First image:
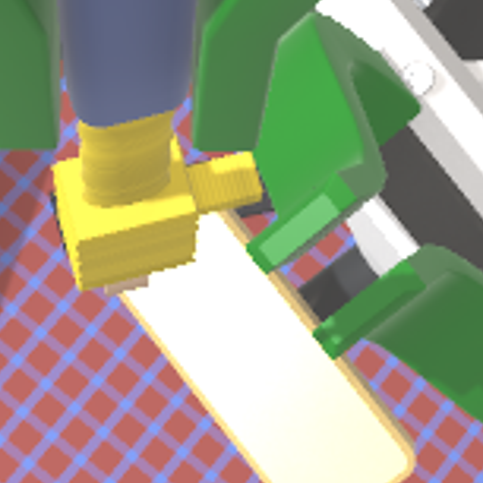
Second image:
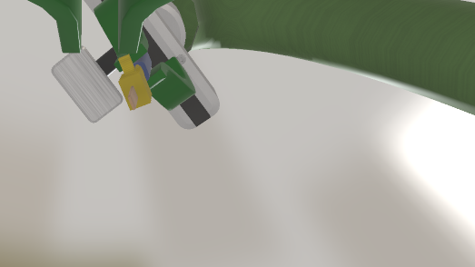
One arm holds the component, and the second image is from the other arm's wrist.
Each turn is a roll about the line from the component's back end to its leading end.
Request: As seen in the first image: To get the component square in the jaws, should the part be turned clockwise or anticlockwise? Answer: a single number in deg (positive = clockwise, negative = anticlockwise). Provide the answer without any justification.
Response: 15

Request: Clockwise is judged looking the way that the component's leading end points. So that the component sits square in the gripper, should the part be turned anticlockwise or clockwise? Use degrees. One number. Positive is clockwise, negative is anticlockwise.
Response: 15

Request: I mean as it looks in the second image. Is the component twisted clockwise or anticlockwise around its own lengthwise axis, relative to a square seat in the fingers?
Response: Clockwise
